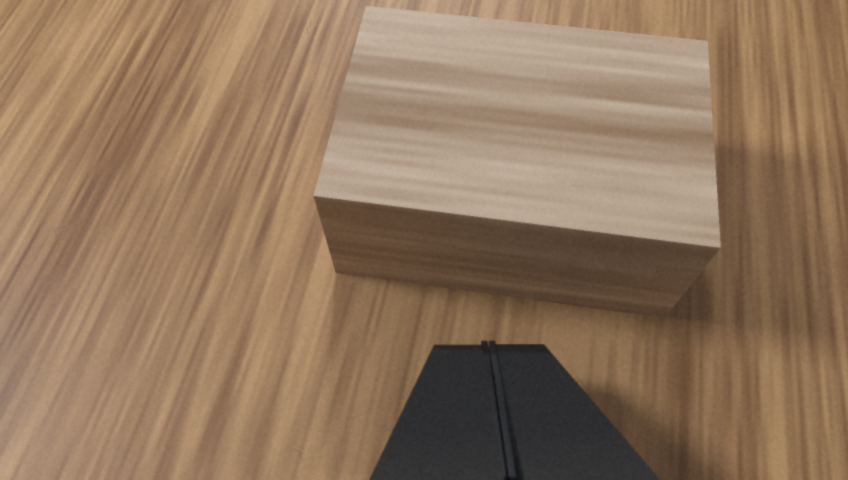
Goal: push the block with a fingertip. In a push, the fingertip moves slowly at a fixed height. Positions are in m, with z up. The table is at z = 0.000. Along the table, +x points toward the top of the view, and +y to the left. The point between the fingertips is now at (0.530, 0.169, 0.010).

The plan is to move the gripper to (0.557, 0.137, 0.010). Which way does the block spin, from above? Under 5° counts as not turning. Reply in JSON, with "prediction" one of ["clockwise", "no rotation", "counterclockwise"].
{"prediction": "counterclockwise"}

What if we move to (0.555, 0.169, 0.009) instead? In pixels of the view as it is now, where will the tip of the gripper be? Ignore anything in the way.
(481, 237)
